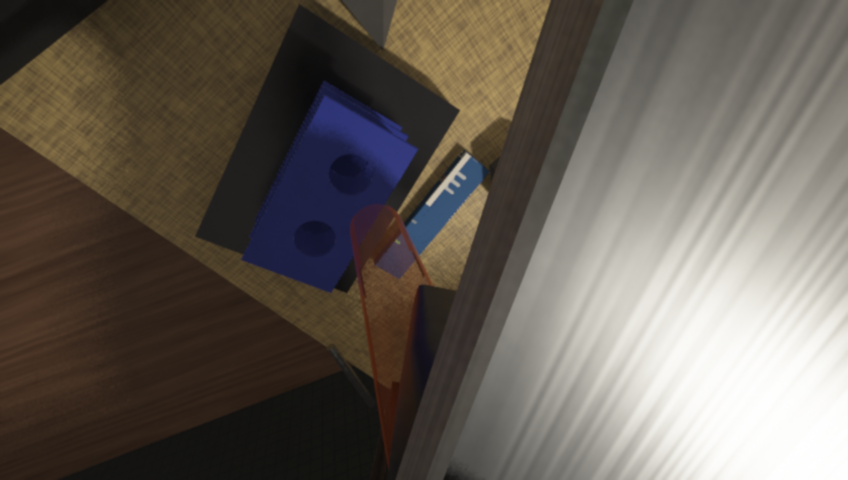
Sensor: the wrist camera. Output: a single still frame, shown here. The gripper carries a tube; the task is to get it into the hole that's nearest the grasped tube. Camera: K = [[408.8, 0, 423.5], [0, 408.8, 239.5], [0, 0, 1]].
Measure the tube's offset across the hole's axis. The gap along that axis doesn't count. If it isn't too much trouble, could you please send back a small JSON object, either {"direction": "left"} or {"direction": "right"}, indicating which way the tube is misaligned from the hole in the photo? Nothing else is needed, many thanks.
{"direction": "right"}

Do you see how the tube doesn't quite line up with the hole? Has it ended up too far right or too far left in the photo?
It's ended up too far right.

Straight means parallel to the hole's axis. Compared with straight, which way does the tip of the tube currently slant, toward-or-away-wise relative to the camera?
Away from the camera

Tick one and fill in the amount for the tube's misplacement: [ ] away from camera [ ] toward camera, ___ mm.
Away from camera, 5 mm
